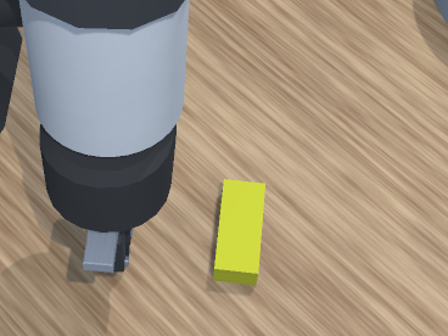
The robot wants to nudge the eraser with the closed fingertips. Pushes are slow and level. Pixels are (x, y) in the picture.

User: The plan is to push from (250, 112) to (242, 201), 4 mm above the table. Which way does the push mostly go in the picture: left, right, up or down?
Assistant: down

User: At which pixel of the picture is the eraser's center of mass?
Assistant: (239, 231)

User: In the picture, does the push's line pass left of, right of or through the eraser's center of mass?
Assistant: Through it

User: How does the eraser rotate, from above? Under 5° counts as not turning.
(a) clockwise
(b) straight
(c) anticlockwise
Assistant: b
